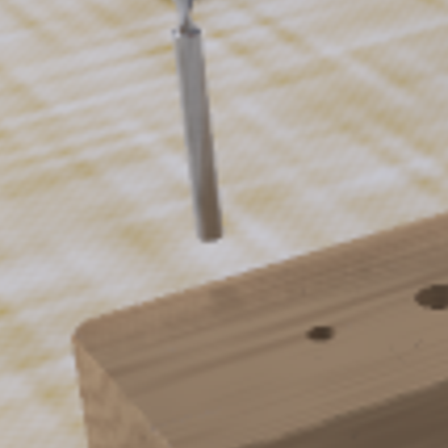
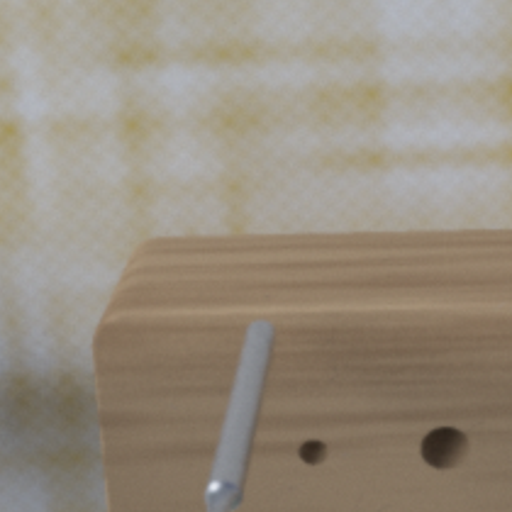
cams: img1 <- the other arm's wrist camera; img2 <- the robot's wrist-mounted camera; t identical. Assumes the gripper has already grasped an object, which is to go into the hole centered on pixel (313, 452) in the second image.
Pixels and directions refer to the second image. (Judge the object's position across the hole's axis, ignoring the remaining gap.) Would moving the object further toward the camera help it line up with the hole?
No

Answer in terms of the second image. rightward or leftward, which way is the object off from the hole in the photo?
leftward
